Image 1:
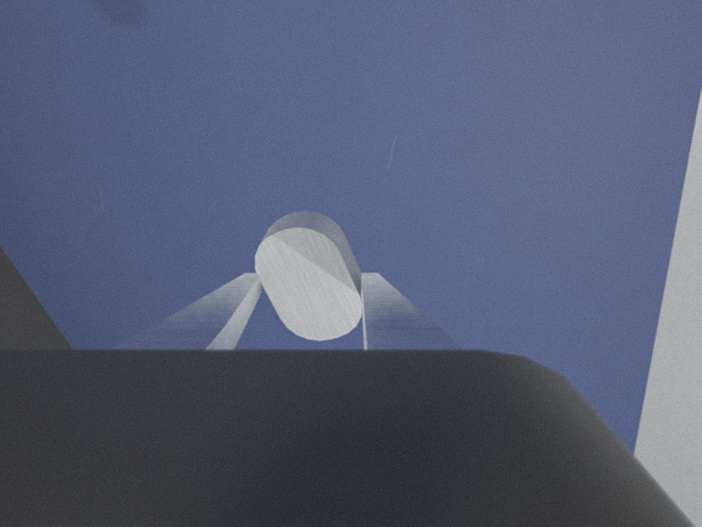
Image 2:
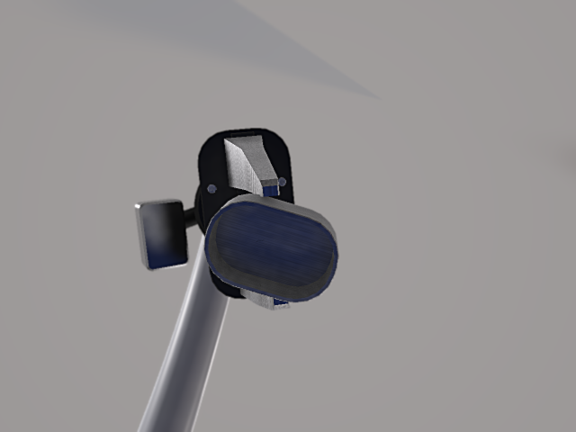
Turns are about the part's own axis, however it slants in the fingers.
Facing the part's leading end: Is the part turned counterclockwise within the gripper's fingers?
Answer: No

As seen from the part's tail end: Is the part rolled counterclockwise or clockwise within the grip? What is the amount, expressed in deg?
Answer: 21.7 degrees counterclockwise

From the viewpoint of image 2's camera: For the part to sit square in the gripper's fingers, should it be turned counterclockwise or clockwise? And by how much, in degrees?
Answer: 21.7 degrees counterclockwise

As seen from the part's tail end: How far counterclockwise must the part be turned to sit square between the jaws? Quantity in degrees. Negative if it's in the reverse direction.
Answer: -21.7
